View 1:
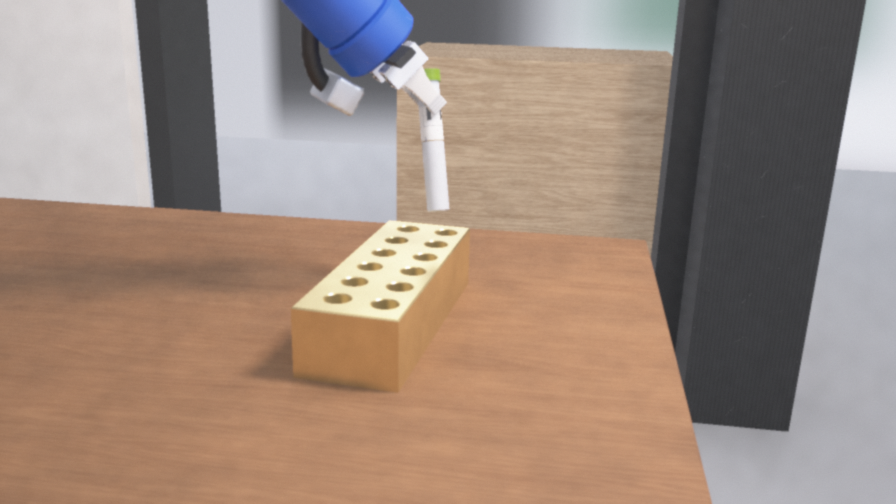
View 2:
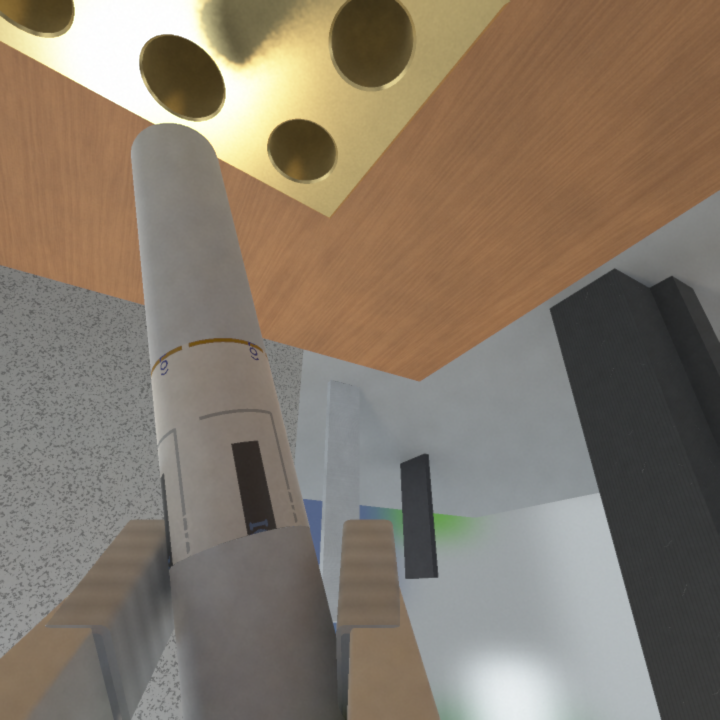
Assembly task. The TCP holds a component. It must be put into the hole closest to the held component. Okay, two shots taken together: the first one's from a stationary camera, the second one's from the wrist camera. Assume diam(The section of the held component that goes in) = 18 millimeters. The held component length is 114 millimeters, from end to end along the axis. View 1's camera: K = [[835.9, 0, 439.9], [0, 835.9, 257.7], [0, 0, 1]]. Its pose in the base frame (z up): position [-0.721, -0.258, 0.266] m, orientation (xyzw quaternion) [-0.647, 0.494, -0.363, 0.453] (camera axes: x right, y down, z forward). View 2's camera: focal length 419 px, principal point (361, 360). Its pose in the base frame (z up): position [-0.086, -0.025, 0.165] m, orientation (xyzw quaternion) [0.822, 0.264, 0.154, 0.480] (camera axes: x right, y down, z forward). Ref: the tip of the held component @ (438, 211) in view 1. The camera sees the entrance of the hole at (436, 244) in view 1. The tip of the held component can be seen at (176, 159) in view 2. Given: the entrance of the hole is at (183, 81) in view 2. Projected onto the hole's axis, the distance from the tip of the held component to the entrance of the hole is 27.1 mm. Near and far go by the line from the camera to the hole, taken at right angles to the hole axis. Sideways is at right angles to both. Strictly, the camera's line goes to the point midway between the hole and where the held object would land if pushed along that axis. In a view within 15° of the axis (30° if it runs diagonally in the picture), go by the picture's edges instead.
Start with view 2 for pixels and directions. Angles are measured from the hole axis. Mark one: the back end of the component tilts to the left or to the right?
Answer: right
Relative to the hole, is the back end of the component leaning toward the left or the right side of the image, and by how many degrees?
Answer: Toward the right side, 15 degrees
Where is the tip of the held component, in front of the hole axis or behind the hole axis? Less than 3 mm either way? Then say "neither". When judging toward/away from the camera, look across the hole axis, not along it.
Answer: neither
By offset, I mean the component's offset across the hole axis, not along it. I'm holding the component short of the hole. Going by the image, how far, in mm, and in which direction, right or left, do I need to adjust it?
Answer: 4 mm, left
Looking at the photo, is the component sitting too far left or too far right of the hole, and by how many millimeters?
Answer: Too far right, 4 mm
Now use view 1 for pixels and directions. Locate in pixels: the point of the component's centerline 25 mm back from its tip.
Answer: (435, 180)
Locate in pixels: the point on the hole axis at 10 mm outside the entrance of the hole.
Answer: (436, 232)
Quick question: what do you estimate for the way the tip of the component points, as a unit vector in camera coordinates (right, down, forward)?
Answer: [0.08, 1.00, 0.04]
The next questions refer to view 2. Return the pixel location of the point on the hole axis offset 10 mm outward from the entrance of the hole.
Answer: (174, 104)
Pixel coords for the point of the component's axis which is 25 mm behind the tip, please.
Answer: (189, 236)
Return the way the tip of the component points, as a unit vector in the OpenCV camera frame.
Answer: [-0.31, -0.83, 0.46]
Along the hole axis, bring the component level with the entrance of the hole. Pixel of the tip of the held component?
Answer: (199, 92)
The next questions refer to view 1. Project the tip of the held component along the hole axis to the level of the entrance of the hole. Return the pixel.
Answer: (437, 242)
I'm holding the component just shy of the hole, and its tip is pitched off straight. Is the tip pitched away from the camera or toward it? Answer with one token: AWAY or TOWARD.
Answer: TOWARD
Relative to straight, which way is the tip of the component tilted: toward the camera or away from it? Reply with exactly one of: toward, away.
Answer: toward
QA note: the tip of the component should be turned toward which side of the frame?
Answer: Left
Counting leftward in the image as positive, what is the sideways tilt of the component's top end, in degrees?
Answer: 6°
